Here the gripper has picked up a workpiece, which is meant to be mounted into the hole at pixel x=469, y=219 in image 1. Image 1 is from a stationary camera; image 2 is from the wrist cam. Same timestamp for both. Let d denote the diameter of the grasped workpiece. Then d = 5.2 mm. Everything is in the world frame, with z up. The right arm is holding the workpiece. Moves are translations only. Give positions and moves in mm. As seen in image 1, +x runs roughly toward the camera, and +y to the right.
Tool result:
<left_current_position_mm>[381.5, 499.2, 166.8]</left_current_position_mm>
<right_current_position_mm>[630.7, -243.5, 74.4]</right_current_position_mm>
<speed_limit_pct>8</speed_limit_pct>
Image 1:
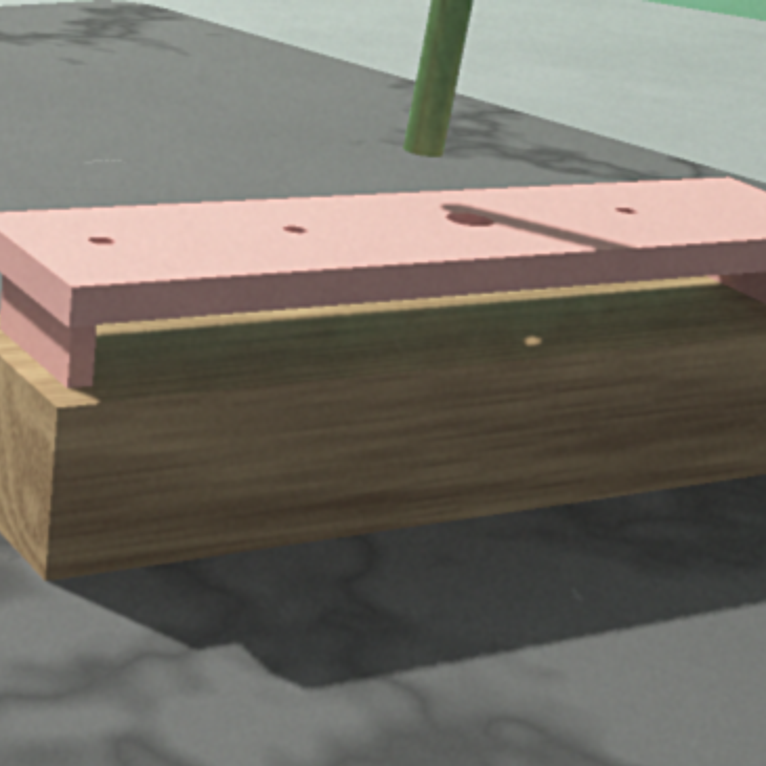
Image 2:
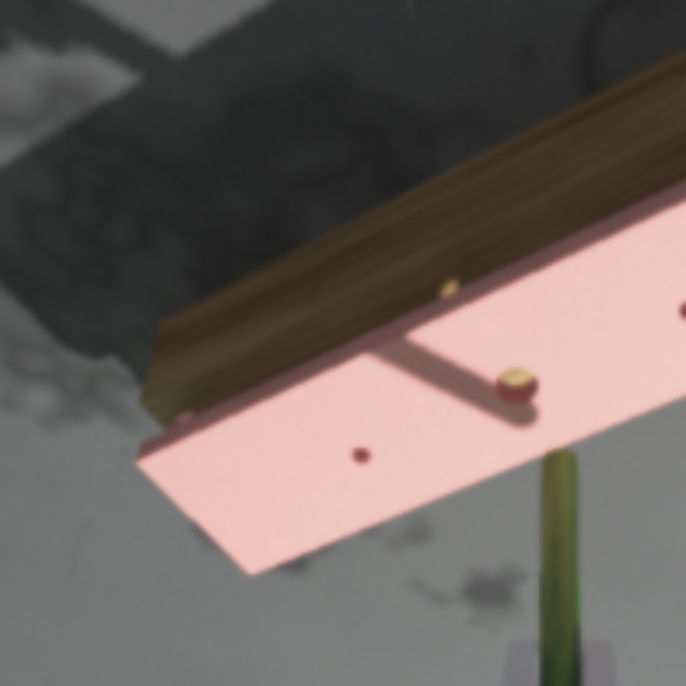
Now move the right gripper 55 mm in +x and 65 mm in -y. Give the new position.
[685.7, -308.5, 74.4]

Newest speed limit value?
8%
